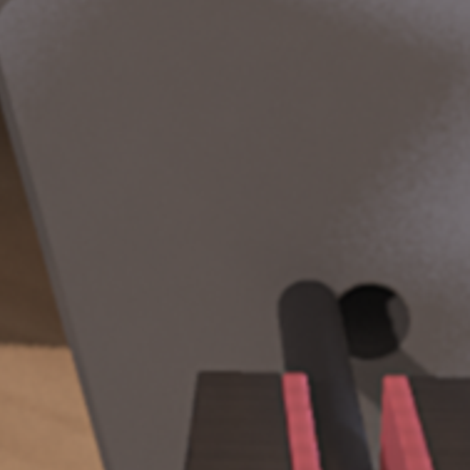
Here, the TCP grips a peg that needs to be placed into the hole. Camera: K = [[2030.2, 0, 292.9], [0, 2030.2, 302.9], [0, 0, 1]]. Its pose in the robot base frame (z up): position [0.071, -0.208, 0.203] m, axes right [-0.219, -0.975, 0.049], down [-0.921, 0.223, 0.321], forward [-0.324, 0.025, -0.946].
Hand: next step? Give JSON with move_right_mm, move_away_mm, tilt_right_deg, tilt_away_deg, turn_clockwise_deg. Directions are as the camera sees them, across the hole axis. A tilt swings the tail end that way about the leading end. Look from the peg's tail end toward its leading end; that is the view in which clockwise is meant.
{"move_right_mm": 4.5, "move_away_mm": 2.4, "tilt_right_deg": 0, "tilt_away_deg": 0, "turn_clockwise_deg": 0}
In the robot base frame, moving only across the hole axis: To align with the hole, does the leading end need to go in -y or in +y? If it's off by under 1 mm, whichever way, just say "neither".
-y
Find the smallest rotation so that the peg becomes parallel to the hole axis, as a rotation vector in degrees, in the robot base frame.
[0, 0, 0]
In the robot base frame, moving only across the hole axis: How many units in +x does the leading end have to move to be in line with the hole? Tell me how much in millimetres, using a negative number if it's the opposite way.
-2.5
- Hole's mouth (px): (369, 323)
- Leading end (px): (307, 307)
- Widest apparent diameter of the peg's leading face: 62 px
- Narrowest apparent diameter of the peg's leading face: 58 px
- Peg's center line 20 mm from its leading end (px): (323, 401)
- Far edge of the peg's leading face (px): (313, 335)
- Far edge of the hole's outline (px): (377, 360)
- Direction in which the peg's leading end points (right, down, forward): [-0.05, -0.32, 0.95]
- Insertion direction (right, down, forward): [-0.05, -0.32, 0.95]
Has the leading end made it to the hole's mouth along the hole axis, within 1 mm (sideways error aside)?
Yes
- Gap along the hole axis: 0.2 mm
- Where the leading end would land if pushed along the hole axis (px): (307, 306)
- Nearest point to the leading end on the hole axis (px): (369, 323)
